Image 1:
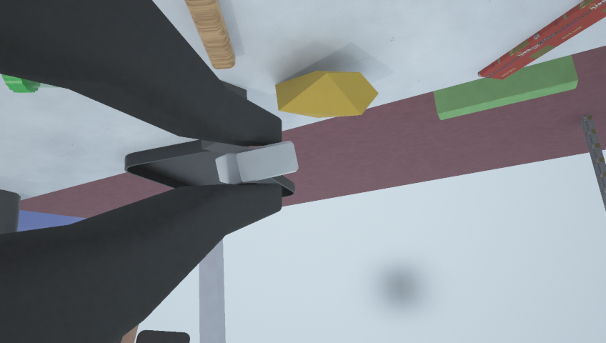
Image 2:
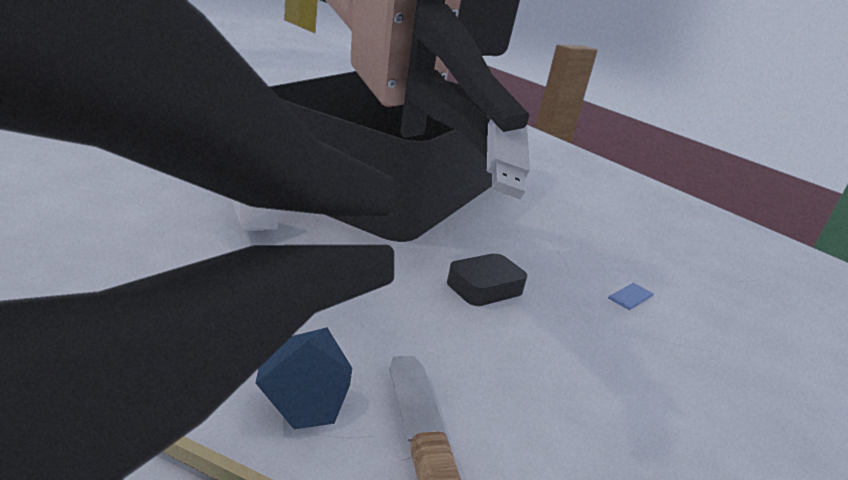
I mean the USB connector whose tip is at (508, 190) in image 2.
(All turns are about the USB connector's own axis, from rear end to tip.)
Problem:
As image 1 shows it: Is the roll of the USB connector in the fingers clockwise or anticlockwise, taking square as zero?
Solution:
Anticlockwise
